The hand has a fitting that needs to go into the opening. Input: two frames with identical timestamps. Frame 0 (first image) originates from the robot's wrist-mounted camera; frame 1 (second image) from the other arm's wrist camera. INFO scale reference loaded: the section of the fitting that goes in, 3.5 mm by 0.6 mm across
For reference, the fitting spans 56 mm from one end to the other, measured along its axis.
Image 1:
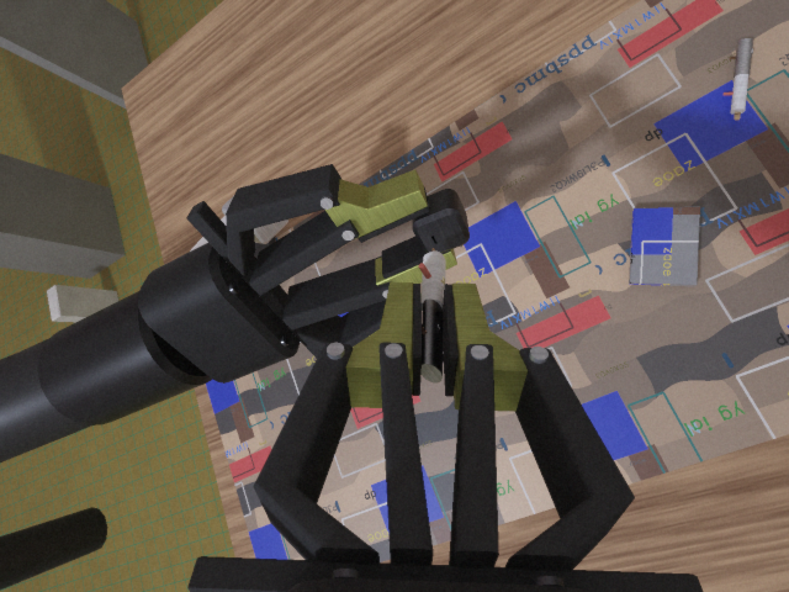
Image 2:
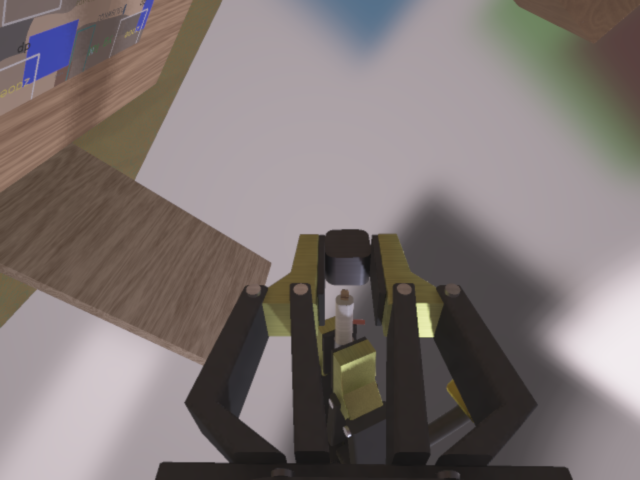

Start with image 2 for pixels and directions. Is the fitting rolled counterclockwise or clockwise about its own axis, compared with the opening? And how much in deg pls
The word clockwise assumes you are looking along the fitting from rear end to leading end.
Can't tell exactly from this view: somewhere between 5° clockwise and 27° counterclockwise. I'd look again from closer, or from another side.
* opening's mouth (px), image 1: (434, 239)
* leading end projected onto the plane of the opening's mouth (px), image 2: (345, 278)
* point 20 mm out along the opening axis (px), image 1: (435, 273)
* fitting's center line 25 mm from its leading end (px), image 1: (433, 296)

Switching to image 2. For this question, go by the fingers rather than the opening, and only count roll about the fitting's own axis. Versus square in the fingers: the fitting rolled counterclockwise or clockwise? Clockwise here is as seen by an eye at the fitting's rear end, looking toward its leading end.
counterclockwise
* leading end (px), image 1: (434, 249)
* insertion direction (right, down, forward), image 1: [0.04, -0.67, 0.74]
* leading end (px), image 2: (344, 289)
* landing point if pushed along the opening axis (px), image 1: (434, 239)
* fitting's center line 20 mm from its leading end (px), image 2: (344, 323)
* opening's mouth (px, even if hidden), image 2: (345, 278)

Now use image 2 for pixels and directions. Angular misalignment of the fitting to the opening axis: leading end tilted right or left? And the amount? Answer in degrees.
0°

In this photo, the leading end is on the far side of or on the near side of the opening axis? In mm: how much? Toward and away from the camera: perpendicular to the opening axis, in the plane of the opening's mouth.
0.0 mm
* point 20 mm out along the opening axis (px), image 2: (344, 311)
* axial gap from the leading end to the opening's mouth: 6.3 mm

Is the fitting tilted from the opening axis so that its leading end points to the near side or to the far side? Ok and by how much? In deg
3° to the far side

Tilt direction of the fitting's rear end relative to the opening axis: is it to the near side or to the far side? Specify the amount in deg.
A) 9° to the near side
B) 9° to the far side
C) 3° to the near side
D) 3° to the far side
C

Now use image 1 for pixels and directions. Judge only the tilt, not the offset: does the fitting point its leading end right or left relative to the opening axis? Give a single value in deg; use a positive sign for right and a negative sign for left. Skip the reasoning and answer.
3

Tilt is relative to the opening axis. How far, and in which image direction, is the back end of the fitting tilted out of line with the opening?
3° to the left

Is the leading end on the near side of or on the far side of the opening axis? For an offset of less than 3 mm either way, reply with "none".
none
